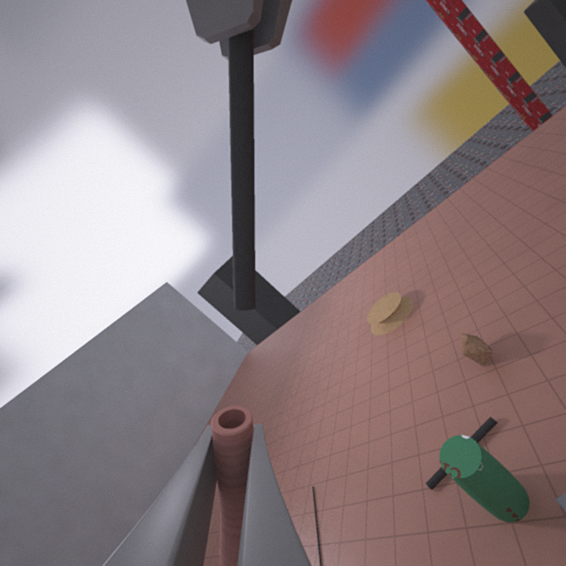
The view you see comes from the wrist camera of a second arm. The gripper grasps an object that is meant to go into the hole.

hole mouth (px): [232, 418]
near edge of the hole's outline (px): [232, 428]
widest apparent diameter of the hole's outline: 28 px
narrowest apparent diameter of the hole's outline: 19 px
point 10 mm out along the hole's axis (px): [229, 390]
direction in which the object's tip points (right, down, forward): [-0.01, 0.98, 0.20]
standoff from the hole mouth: 38.4 mm
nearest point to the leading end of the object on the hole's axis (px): [222, 301]
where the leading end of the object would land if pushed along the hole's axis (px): [252, 430]
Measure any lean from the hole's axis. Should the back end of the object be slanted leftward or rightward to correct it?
It should be slanted leftward.
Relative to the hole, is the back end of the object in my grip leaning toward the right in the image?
Yes
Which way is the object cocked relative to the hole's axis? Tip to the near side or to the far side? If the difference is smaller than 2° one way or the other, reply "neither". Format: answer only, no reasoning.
near side
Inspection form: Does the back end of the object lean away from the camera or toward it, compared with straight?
The back end leans 3° away from the camera.
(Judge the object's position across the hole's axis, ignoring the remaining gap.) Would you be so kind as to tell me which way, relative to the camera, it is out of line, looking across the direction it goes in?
Toward the camera
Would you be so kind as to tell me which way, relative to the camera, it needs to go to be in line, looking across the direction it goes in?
Away from the camera
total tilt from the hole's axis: 4°
